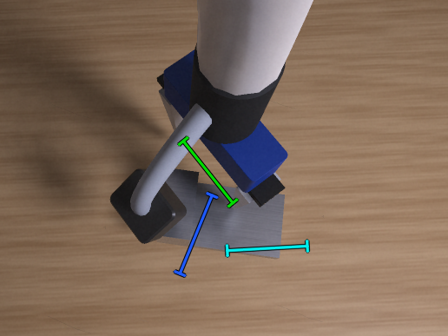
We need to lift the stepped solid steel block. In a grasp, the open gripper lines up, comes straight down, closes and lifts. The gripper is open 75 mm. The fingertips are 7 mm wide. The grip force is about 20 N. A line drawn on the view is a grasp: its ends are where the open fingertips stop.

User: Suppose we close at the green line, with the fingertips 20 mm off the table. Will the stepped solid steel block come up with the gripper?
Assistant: No
